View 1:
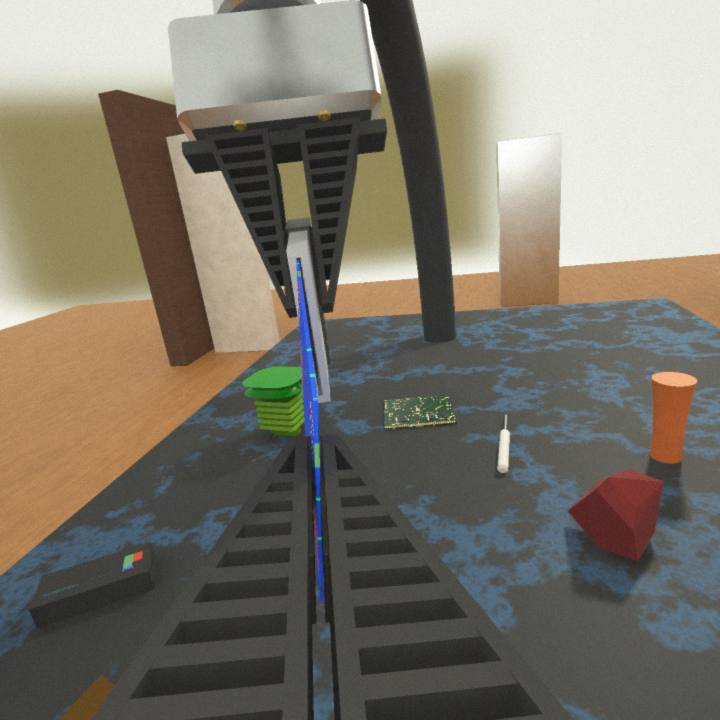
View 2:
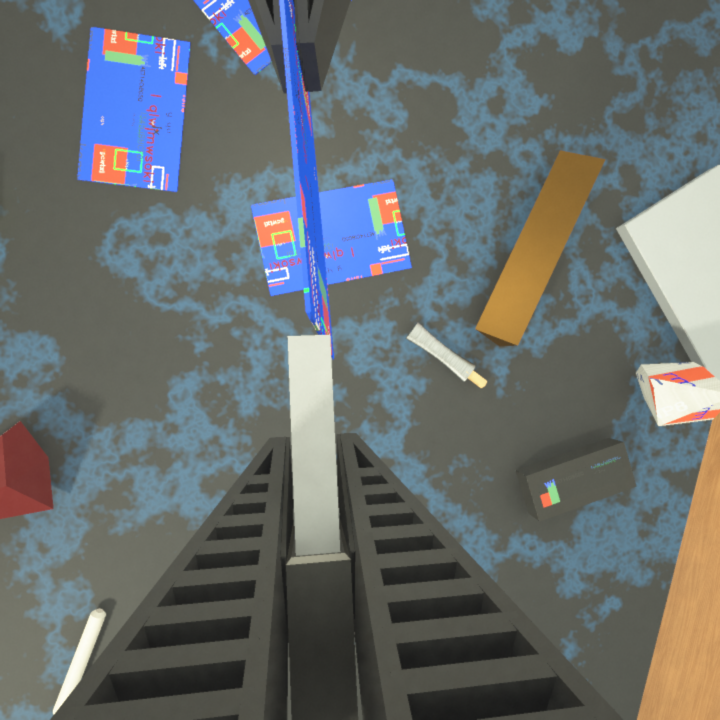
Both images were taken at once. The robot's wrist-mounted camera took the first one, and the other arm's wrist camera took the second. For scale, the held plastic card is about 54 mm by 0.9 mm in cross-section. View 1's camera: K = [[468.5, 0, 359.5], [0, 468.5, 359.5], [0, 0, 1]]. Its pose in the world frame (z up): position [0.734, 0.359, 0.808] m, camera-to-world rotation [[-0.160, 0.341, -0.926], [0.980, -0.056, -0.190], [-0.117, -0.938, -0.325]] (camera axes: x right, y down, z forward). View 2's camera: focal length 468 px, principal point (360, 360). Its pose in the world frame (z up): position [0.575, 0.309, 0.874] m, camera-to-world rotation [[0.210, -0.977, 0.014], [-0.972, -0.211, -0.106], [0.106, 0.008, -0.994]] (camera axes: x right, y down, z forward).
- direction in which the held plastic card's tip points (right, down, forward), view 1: [-0.15, -0.46, 0.87]
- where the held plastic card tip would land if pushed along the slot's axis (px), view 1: (300, 331)
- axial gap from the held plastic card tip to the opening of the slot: 3.0 mm
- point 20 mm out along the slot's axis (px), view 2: (306, 271)
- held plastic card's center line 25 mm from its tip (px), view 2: (314, 239)
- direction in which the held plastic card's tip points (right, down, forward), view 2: [0.10, 0.98, -0.15]
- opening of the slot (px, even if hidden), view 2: (309, 356)
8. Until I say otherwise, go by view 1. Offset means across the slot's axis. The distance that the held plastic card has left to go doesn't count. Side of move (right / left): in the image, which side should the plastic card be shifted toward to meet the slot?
Right
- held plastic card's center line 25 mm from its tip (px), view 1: (304, 367)
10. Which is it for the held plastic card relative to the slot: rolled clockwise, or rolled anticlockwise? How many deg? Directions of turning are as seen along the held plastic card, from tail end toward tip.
7° clockwise
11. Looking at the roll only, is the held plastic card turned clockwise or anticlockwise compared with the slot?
clockwise
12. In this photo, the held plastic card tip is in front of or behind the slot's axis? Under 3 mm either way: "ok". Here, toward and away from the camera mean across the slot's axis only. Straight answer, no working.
ok
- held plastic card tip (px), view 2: (323, 342)
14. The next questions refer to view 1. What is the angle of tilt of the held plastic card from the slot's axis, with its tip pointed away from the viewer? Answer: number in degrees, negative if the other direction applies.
-3
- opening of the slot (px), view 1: (310, 331)
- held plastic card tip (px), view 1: (300, 334)
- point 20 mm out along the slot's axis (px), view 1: (310, 354)
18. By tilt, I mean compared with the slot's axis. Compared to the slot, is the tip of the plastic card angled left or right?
Left.
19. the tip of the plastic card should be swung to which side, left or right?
right
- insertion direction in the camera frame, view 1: [-0.10, -0.42, 0.90]
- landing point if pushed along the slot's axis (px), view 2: (324, 355)
